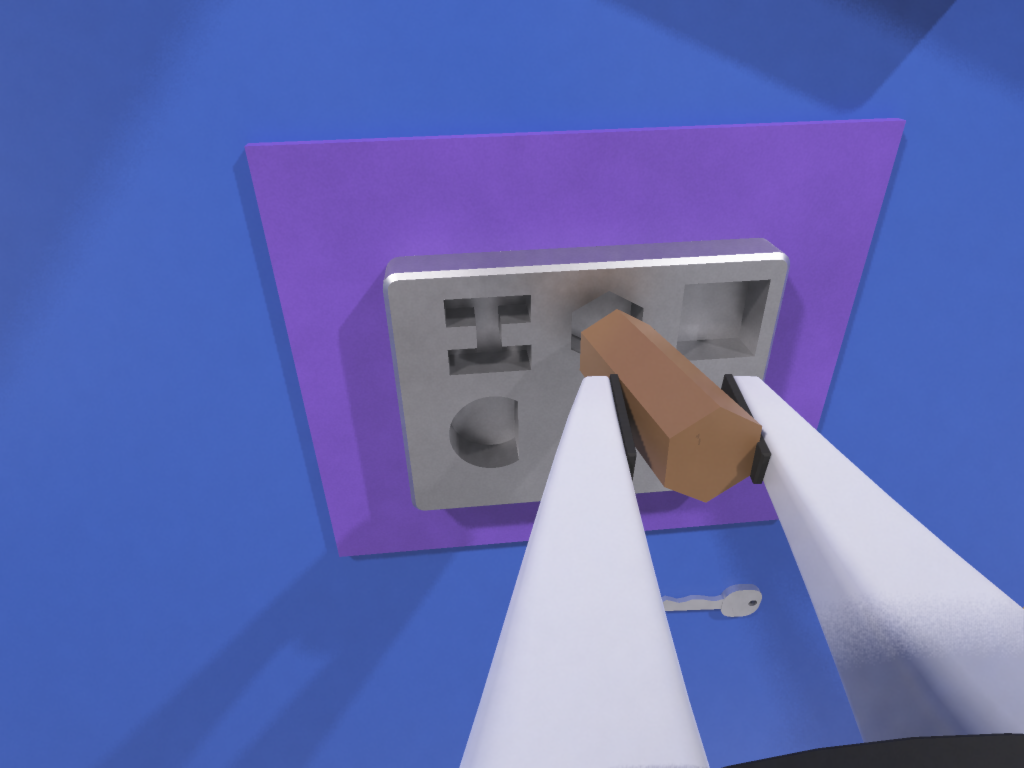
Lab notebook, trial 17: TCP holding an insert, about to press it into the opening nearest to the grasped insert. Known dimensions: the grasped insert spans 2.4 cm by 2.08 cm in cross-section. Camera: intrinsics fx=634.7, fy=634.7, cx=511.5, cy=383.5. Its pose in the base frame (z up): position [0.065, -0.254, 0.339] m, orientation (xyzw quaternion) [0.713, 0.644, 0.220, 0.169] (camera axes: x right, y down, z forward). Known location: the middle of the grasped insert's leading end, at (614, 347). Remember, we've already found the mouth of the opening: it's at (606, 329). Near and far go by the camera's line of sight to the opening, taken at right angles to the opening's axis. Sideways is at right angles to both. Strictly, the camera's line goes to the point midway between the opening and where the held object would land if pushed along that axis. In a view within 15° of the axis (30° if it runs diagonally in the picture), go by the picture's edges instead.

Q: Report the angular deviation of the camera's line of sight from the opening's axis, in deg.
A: 30°
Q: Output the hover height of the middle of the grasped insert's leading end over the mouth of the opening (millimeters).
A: 10.3 mm
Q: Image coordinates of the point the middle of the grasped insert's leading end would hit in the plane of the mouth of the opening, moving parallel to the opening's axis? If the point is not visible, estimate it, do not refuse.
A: (606, 331)
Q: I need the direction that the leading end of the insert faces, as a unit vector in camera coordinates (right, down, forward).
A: [-0.21, -0.44, 0.87]
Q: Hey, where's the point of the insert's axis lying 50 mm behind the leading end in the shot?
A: (694, 436)
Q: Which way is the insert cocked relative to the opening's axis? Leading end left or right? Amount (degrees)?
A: left, 8°
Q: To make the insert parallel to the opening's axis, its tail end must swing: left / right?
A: left
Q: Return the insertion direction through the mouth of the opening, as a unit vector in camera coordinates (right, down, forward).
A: [-0.10, -0.52, 0.85]
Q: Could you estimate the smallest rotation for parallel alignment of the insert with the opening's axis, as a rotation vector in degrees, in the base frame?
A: [7, 4, 0]
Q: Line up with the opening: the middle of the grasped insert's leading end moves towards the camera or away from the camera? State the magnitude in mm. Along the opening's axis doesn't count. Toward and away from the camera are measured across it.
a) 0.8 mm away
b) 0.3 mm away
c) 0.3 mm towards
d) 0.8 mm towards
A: d
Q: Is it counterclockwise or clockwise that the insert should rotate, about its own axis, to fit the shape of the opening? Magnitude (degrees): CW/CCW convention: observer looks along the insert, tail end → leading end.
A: counterclockwise, 1°
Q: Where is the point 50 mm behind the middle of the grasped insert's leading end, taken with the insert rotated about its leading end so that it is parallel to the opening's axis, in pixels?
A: (666, 454)
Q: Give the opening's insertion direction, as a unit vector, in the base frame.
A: [0.00, 0.00, -1.00]
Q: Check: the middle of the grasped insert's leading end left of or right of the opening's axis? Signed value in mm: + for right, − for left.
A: -0.4
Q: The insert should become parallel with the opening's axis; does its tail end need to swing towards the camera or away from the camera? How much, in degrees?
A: away, 1°
